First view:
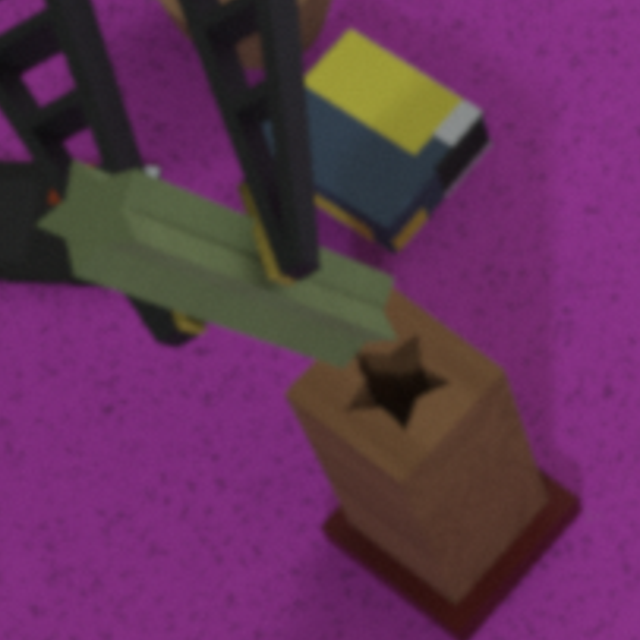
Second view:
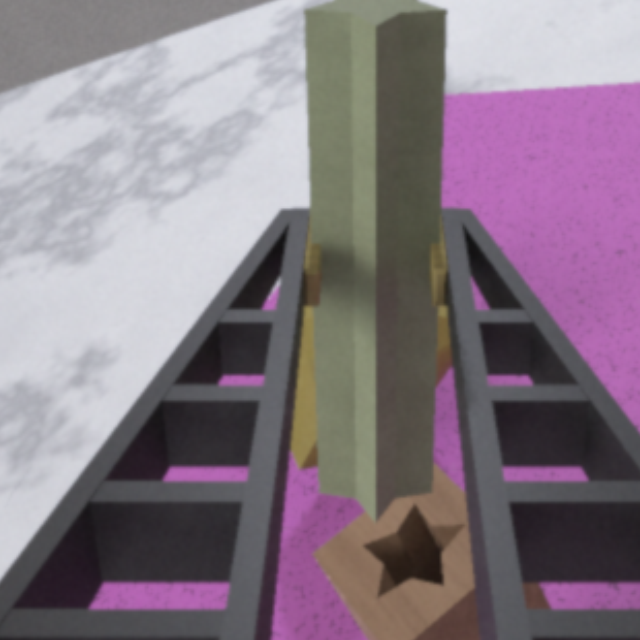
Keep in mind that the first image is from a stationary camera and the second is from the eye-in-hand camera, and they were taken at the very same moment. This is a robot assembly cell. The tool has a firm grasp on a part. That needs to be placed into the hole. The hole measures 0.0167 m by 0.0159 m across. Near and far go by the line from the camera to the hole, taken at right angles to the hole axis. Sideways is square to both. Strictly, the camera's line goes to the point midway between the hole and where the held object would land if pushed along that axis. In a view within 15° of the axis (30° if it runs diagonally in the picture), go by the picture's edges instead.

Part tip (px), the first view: [356, 316]
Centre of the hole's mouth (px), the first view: [394, 381]
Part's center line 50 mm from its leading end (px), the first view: [169, 243]
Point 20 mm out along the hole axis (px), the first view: [371, 327]
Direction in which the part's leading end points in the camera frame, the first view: [0.29, 0.25, 0.93]
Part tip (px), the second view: [375, 479]
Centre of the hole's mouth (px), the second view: [412, 550]
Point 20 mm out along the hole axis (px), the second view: [362, 462]
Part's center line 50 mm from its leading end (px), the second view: [375, 149]
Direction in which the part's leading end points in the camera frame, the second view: [0.00, 0.90, 0.44]
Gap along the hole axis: 19.1 mm
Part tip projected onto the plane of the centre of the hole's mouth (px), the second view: [423, 564]
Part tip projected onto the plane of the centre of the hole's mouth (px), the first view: [378, 368]

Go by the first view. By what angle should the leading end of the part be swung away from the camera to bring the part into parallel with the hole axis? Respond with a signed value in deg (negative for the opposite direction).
-4.1

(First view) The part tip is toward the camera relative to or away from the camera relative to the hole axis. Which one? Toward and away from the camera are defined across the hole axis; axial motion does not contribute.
Away
